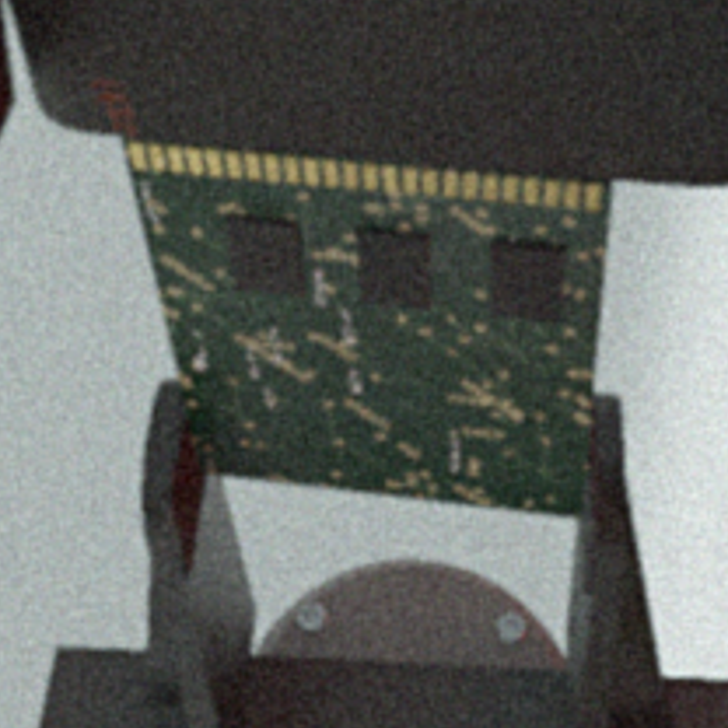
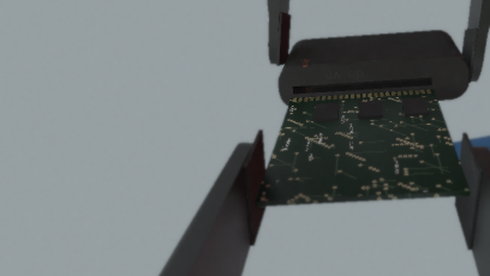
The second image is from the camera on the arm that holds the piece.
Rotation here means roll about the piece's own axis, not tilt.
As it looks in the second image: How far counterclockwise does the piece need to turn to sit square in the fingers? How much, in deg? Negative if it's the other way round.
-5

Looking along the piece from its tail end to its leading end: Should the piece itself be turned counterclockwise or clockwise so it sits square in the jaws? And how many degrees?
5 deg clockwise

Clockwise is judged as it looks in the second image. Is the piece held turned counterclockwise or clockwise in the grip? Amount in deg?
5 deg counterclockwise

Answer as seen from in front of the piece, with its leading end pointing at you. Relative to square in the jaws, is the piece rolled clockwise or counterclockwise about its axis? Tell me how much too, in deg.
5 deg clockwise
